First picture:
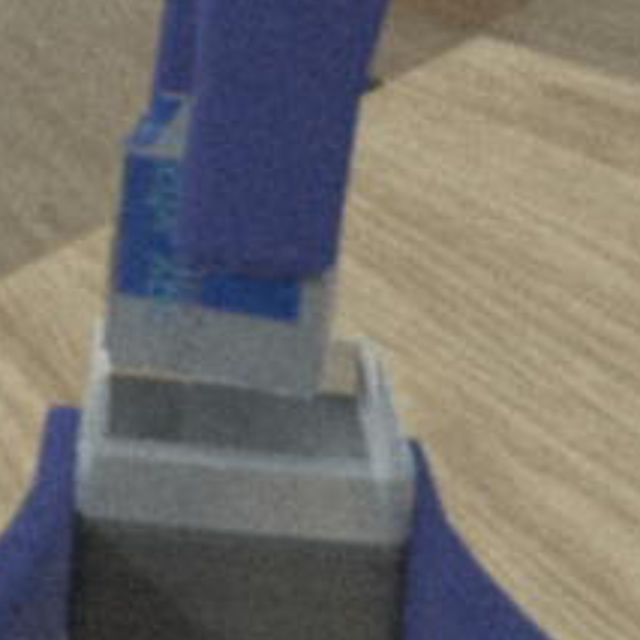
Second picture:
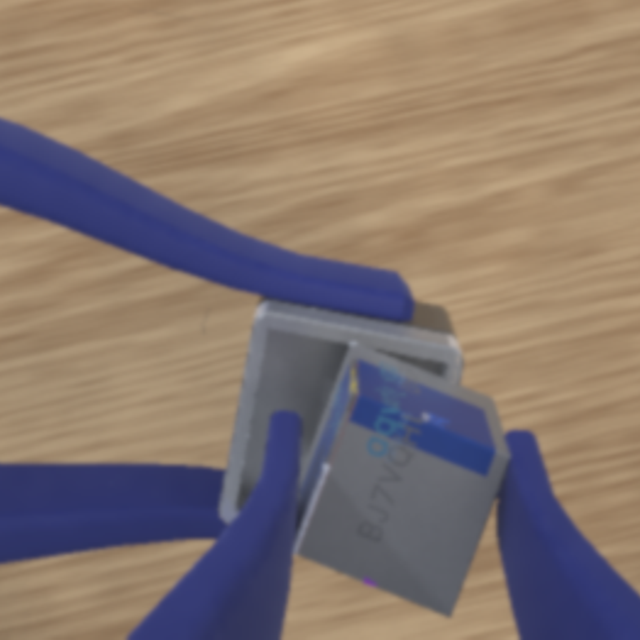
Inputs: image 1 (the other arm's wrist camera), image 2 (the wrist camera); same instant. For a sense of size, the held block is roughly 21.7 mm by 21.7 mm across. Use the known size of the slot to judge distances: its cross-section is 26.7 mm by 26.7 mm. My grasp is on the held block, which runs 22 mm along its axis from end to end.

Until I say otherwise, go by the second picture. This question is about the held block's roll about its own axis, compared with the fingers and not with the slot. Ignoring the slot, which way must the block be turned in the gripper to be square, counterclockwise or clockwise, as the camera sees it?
It must be turned counterclockwise in the gripper.
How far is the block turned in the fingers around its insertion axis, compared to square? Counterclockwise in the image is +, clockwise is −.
-17°
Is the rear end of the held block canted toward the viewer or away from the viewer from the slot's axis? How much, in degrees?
0°
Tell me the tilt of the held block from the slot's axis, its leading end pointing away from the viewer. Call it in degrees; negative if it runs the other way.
0
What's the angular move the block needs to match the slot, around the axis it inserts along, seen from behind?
11 degrees counterclockwise
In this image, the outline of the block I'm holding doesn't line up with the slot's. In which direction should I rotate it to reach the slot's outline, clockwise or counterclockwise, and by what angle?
Counterclockwise, 11°.
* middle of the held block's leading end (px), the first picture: [224, 336]
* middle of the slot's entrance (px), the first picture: [241, 385]
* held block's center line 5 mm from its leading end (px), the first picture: [227, 291]
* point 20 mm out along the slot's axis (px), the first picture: [255, 193]
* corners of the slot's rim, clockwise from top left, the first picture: [116, 320], [358, 341], [389, 463], [104, 437]
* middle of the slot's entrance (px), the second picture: [341, 437]
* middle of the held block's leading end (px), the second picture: [394, 439]
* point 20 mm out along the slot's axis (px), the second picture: [341, 494]
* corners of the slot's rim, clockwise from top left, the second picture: [268, 328], [448, 363], [415, 546], [234, 511]
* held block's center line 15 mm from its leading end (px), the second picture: [398, 481]
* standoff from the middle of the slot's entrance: 1.7 mm
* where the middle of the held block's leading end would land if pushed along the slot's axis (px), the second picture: [394, 435]
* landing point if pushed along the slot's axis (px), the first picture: [222, 352]
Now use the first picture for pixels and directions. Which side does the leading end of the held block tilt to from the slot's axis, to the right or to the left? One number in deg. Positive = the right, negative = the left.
0
